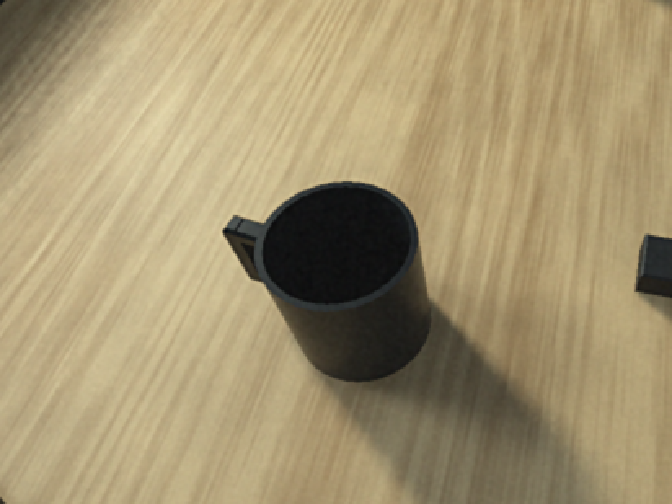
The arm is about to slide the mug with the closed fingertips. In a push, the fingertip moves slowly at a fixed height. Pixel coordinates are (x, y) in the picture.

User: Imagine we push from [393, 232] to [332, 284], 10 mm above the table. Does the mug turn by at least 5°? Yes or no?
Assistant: Yes
